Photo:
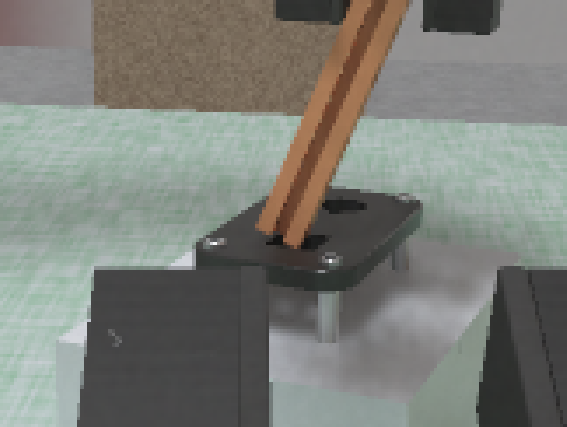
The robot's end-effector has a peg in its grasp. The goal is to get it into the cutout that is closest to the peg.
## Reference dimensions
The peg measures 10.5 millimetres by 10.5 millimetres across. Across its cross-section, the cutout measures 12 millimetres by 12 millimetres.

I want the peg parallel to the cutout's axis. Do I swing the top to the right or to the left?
left

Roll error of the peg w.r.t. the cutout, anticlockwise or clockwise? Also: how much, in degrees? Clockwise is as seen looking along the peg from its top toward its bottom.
Can't tell exactly from this view: probably between 12° clockwise and 23° anticlockwise. I'd look again from closer, or from another side.

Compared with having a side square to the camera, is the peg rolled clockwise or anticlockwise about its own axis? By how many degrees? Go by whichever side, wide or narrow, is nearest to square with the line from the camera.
Hard to tell from this view: somewhere between 16° clockwise and 20° anticlockwise. A closer look or another angle would help.

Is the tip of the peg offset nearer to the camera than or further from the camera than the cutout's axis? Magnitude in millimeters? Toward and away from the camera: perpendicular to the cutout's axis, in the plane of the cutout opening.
Can't tell exactly from this view: probably between 9.0 mm nearer and 2.0 mm further. I'd look again from closer, or from another side.

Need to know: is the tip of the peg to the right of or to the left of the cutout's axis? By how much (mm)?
left, 3.5 mm

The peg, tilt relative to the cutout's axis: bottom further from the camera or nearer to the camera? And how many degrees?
further, 7°

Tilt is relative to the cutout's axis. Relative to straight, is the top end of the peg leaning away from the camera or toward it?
It leans 7 degrees toward the camera.

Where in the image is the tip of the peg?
(282, 230)

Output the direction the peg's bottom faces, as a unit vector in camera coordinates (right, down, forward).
[-0.35, 0.85, 0.39]

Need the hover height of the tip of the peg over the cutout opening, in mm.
2.2 mm

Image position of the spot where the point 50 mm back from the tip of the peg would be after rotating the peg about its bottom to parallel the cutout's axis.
(289, 11)

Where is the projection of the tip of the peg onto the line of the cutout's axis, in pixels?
(298, 230)

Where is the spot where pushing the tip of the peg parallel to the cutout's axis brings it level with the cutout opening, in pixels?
(282, 240)
